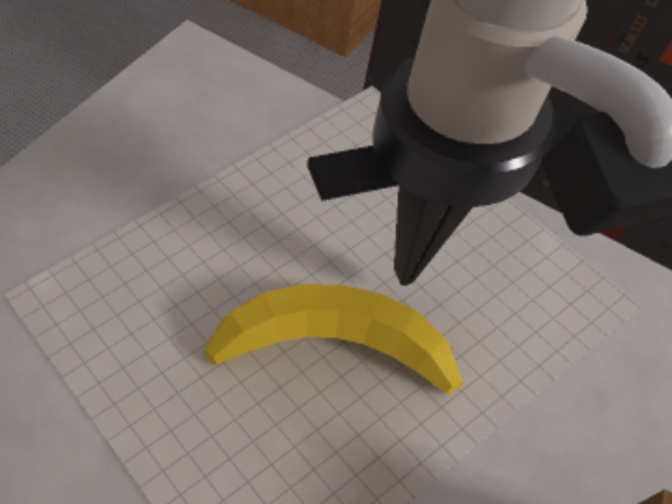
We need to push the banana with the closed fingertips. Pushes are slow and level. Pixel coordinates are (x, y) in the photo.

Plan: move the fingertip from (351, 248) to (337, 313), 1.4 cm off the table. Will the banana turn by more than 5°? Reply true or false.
false
